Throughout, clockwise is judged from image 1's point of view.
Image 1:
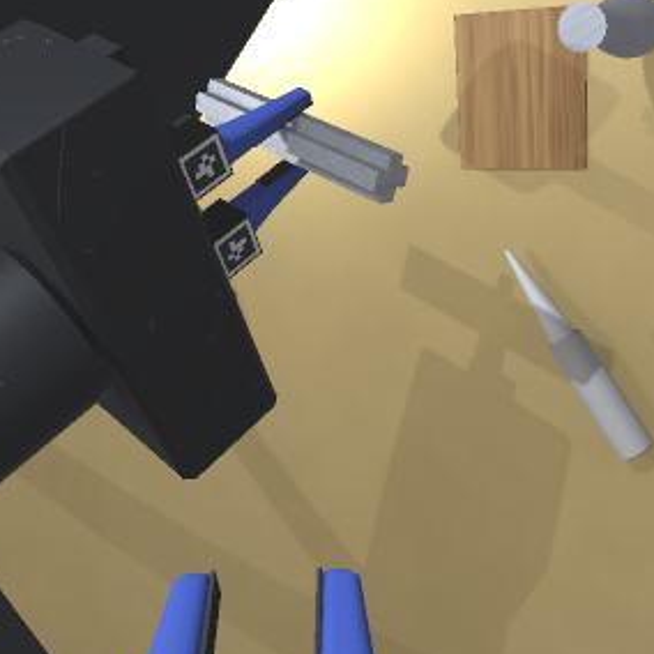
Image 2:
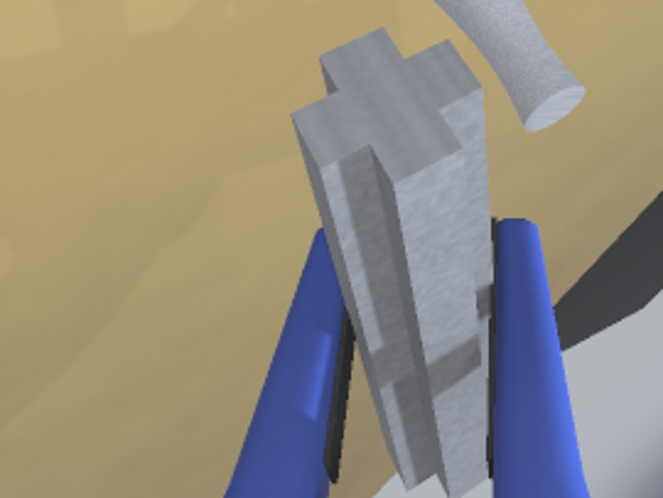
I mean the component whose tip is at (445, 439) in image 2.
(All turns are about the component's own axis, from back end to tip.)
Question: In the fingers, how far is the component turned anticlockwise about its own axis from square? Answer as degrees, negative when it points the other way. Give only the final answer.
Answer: -31.2

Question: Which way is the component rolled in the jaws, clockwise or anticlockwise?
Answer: clockwise

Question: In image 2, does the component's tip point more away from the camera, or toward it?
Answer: away
